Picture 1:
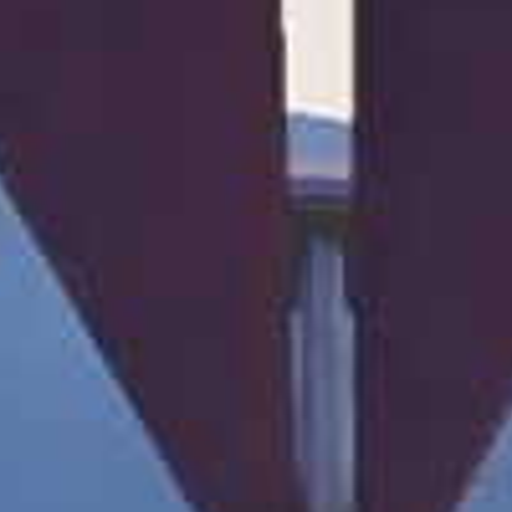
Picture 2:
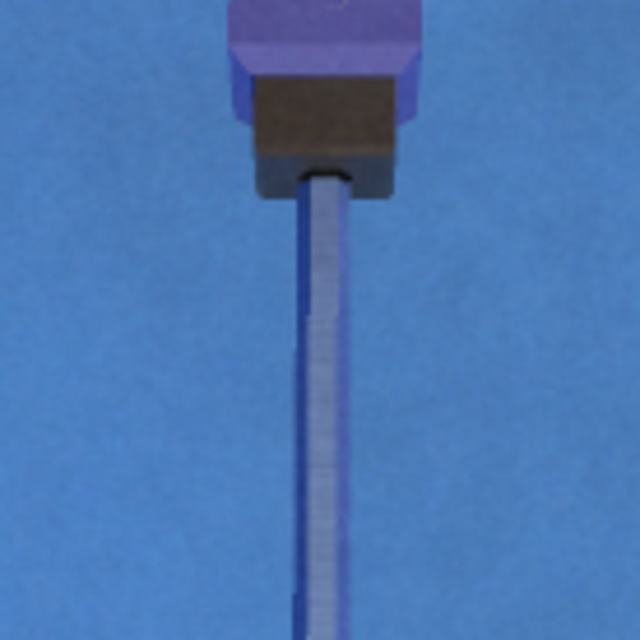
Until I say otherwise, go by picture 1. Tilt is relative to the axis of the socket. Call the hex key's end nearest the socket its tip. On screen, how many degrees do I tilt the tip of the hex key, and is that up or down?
8°, down
